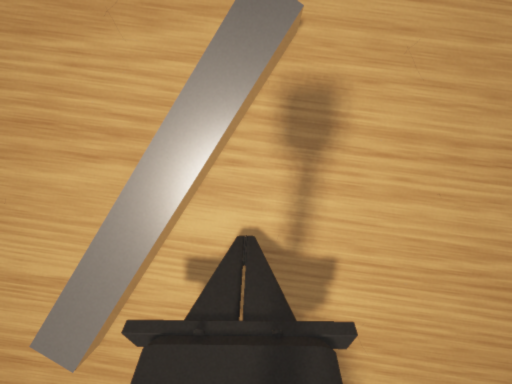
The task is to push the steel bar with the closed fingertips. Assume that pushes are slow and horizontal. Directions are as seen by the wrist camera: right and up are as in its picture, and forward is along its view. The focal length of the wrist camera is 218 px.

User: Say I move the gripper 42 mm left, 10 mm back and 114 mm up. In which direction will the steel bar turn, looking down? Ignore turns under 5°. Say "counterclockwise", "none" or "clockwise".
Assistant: counterclockwise

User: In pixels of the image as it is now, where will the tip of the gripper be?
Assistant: (177, 57)

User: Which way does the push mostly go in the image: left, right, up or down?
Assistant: up

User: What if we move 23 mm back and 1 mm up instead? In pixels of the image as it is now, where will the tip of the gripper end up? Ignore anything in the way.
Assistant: (244, 243)

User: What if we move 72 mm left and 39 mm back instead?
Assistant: (95, 254)

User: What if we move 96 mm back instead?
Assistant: (226, 324)

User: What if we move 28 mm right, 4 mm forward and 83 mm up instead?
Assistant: (287, 115)
